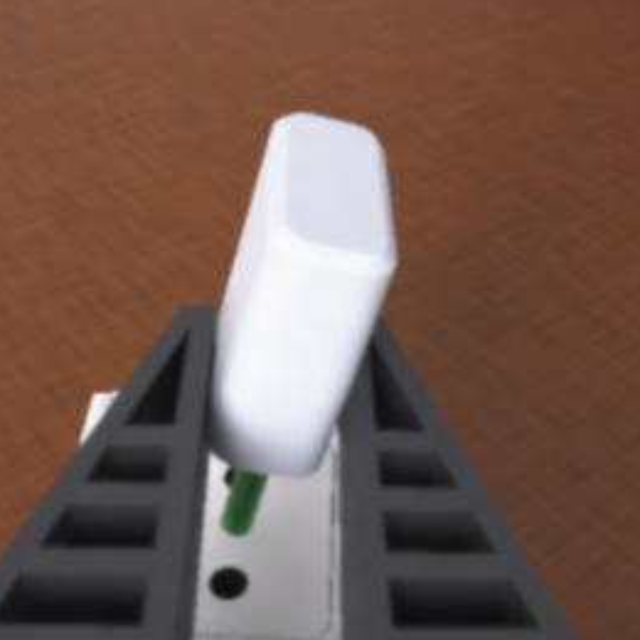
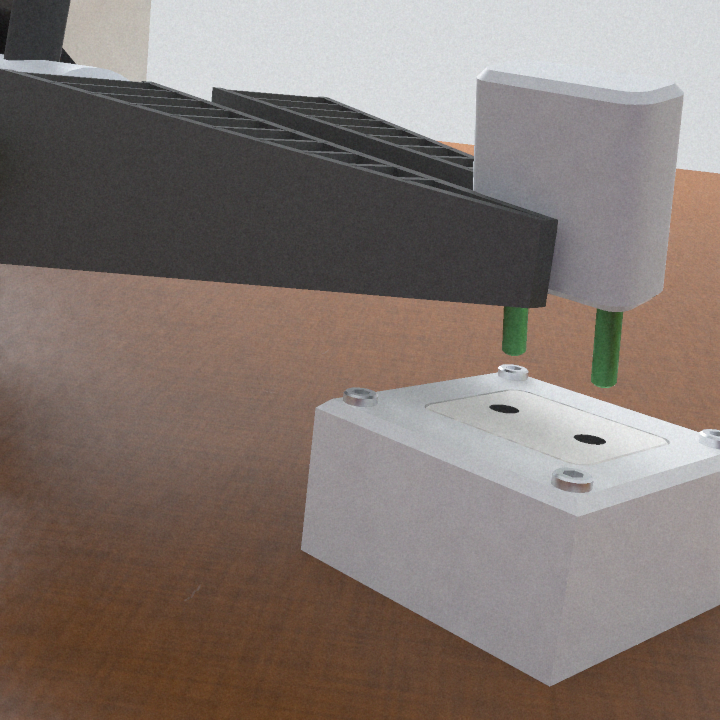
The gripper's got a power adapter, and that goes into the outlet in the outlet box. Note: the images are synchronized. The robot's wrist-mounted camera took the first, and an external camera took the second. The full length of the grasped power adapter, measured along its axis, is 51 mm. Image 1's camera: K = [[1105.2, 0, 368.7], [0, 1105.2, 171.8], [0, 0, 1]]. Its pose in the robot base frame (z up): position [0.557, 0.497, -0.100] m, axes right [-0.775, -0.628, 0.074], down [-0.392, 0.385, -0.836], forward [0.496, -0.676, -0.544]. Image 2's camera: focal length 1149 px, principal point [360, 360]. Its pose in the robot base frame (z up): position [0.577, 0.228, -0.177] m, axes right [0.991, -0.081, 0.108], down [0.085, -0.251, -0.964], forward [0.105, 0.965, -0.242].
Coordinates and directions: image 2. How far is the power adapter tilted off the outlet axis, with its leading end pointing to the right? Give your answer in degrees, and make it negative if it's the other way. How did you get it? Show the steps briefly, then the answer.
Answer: Leading end at [557, 367]
50 mm back along its center line: [577, 78]
If it were straight, that would be at [602, 74]
The difference has a component of 24.5 px to the left
At about 6.32 px/mm, that's 24.5 / 6.32 = 3.9 mm
Its back end leans asin(3.9 / 50) = 4° that way, so its leading end points to the right
So: 4
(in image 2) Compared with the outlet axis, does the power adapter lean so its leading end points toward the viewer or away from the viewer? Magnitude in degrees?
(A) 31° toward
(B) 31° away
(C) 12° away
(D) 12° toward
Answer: C
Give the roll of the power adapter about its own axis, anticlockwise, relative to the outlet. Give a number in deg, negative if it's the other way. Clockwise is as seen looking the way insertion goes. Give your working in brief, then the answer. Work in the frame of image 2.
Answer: Across its leading end, its midline runs from [504, 348] to [614, 387]
Matched to the outlet, that would run from [506, 348] to [612, 388]
So it's rolled about 2° anticlockwise
So: 2
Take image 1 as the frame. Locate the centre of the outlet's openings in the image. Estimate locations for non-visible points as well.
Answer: [235, 527]
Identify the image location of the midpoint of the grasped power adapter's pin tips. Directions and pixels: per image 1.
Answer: [238, 473]
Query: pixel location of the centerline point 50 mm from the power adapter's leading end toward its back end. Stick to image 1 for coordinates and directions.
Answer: [332, 182]
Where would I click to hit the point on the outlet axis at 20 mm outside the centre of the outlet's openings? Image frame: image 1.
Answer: [236, 430]
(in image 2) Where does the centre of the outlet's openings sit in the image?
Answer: [545, 423]
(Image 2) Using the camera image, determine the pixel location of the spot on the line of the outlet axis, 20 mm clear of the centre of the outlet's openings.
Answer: [562, 314]
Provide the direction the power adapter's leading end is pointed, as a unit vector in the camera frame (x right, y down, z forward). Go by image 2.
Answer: [0.01, 0.91, 0.42]
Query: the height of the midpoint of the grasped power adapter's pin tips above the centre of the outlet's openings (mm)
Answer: 10.6 mm
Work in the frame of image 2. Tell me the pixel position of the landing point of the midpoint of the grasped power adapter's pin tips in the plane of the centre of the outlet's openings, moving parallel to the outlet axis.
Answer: [548, 425]
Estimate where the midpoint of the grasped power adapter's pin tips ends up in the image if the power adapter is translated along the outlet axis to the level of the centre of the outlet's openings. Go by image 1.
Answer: [237, 523]
